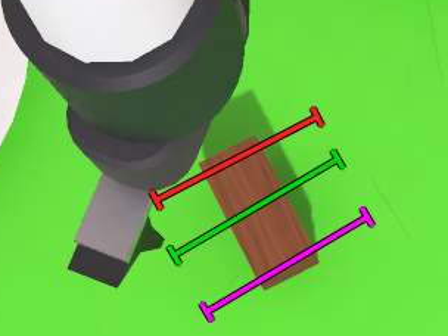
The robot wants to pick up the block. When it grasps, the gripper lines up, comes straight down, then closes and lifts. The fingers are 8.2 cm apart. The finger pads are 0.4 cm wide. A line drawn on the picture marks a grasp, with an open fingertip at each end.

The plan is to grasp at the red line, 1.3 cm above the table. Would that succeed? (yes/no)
yes
